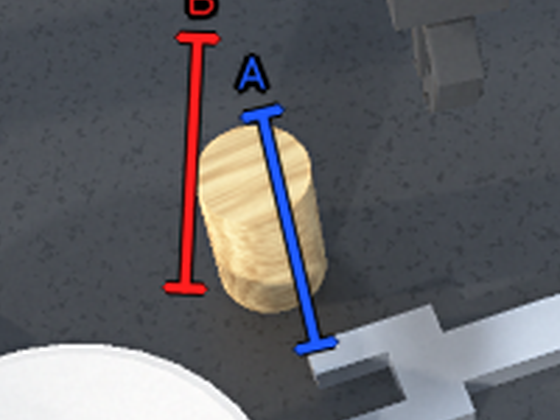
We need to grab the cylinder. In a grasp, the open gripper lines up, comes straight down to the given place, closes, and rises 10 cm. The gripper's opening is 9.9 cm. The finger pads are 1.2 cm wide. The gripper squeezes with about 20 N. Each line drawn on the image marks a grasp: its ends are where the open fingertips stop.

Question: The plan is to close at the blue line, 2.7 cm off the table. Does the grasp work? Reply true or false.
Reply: true
